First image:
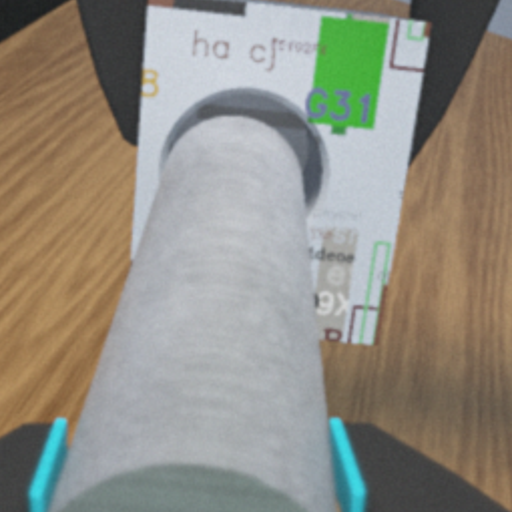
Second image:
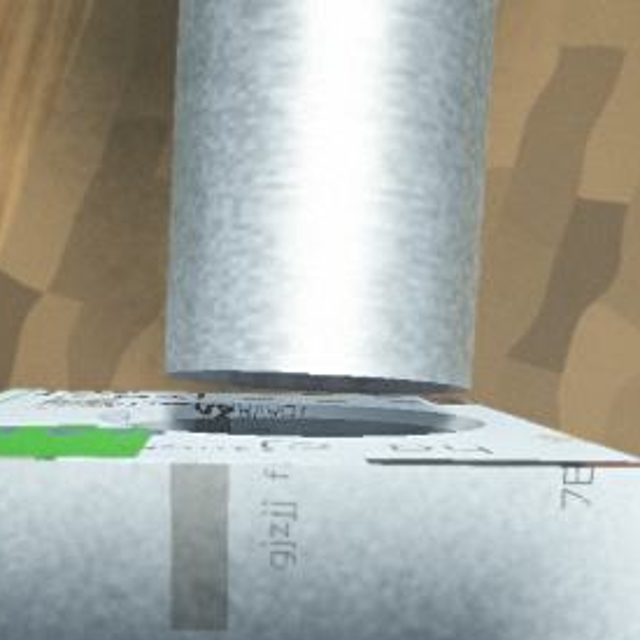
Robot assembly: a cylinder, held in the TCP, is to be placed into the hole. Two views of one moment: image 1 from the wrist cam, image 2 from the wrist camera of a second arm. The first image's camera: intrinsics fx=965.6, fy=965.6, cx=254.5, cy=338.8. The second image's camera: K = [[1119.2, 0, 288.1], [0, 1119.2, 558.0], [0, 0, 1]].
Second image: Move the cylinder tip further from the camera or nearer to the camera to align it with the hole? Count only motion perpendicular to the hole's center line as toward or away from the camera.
nearer
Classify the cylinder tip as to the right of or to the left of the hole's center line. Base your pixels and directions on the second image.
right
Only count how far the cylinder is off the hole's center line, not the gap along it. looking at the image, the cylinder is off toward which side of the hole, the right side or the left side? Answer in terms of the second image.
the right side
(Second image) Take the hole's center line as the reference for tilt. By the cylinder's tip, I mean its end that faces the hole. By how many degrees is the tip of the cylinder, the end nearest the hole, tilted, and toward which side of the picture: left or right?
2° to the left
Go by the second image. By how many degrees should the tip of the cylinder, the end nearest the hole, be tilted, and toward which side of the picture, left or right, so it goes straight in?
2° to the right
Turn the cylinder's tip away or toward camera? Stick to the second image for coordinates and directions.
away
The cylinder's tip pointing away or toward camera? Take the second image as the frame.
toward
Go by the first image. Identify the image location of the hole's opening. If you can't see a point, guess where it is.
(244, 175)
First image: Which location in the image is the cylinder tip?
(232, 185)
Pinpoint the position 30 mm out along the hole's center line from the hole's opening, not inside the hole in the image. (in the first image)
(249, 209)
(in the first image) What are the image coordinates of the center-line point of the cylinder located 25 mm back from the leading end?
(227, 229)
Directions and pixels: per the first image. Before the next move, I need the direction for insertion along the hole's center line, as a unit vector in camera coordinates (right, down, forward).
[-0.04, -0.35, 0.94]
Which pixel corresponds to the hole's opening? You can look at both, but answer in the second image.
(291, 417)
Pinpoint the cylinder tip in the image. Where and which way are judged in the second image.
(316, 383)
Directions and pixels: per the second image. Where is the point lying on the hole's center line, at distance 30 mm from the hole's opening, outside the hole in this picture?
(298, 57)
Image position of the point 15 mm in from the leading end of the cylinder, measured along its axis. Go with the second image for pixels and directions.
(325, 213)
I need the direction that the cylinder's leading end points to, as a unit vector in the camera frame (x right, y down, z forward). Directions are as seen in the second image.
[-0.05, 0.99, 0.10]
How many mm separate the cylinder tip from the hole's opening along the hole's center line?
3 mm
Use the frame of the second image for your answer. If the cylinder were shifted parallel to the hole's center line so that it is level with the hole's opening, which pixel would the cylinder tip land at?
(315, 416)
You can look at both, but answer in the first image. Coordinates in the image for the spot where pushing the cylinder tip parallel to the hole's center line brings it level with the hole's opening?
(232, 182)
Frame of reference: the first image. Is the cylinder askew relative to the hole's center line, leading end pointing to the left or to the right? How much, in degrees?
3 degrees right
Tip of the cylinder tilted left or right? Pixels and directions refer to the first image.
Right
